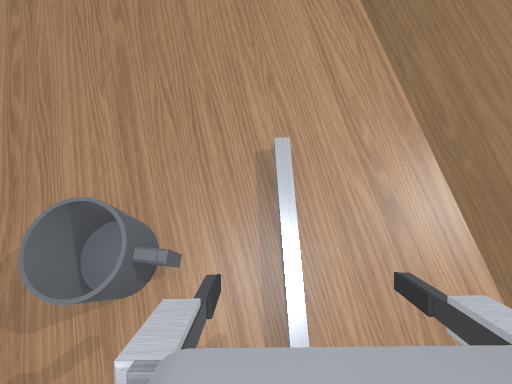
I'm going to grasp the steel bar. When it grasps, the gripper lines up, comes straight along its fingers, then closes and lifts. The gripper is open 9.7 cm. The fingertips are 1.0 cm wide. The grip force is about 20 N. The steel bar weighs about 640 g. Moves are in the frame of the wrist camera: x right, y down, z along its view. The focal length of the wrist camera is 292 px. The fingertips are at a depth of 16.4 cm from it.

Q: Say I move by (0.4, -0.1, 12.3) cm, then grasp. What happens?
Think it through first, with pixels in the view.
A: Open fingertips: (240, 242) and (339, 241)
Their height above the table: 1.0 cm
Way in: clear.
The fingers overlap it by 1.7 cm from their tips.
Width at the pads: 1.5 cm
Once gripped, the pads press on it head-on.
Weight: about 640 g
Center of mass: (289, 240)
The pads can hold that.
Answer: It's held firmly, and lifts cleanly.

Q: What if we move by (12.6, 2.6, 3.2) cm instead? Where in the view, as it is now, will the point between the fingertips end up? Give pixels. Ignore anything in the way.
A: (486, 305)

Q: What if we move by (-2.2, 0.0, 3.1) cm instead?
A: (266, 267)

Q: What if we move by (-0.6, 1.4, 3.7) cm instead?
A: (289, 285)

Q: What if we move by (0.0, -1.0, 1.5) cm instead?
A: (302, 257)

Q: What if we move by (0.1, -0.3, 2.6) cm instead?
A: (302, 264)

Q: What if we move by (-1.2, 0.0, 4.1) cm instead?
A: (279, 263)

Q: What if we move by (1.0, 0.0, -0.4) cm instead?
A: (326, 283)

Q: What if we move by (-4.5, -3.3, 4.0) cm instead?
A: (233, 217)
